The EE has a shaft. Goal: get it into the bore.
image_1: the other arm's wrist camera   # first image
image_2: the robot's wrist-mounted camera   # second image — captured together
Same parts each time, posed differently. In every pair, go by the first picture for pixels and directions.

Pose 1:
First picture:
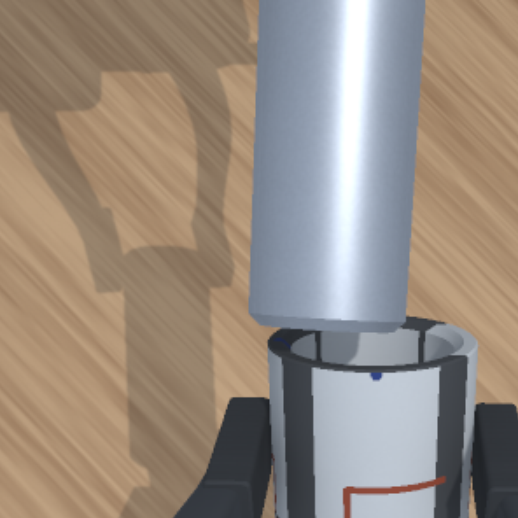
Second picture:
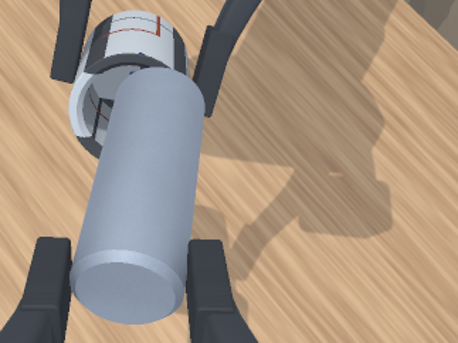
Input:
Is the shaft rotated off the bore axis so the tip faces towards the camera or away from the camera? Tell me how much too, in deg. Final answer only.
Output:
towards, 12.8°
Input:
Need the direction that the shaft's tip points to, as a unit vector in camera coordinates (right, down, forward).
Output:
[-0.06, 0.99, 0.14]

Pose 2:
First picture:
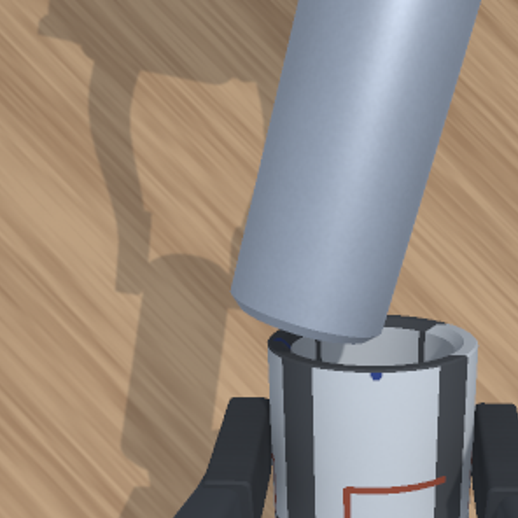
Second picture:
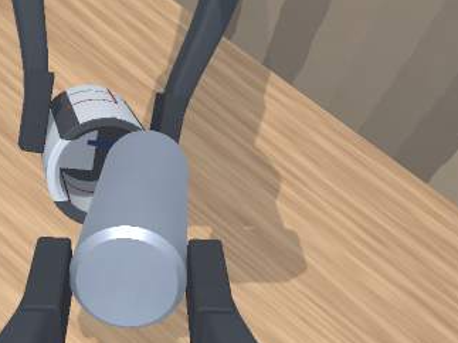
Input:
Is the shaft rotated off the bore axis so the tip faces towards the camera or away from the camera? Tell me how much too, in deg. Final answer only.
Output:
towards, 1.8°
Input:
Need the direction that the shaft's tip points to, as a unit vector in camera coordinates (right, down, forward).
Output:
[-0.28, 0.91, 0.31]

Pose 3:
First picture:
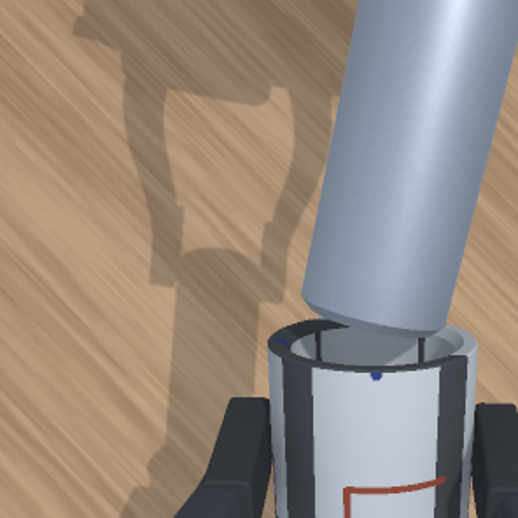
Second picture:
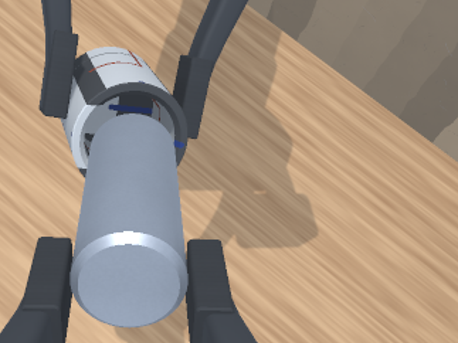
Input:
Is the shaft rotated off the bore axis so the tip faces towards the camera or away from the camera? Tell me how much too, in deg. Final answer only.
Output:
towards, 3.6°
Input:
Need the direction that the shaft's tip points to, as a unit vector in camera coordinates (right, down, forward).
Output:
[-0.22, 0.93, 0.29]
